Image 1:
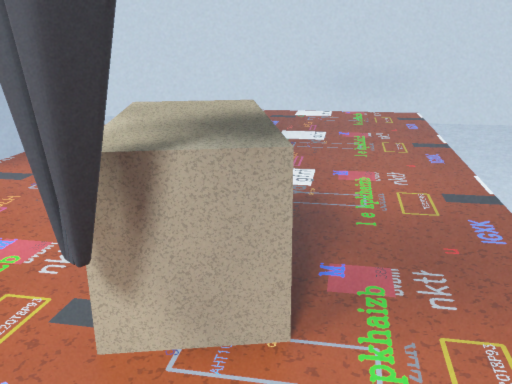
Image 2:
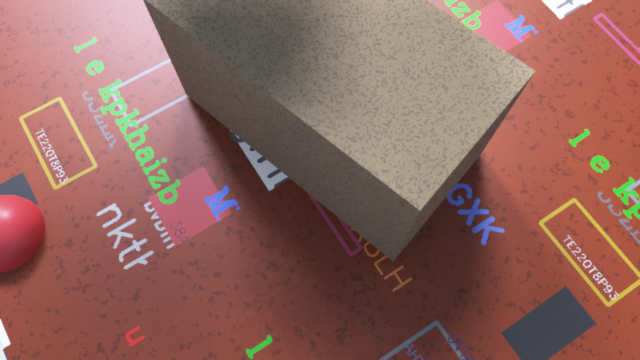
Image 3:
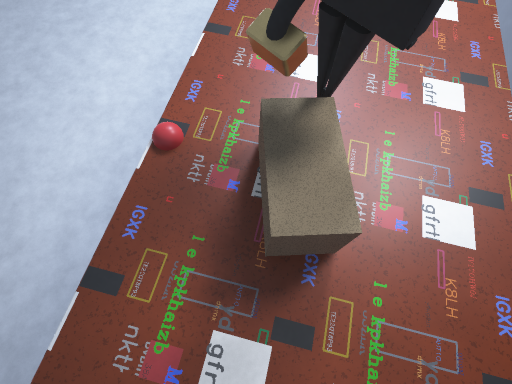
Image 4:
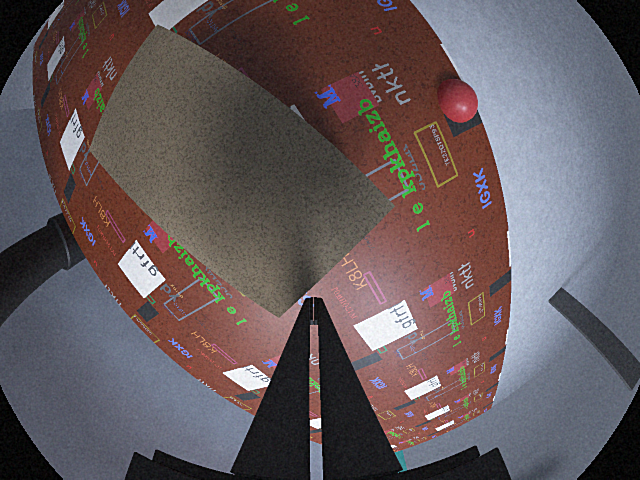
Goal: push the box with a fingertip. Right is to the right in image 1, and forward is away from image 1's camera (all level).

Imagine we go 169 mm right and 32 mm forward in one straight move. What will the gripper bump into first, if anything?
Nothing
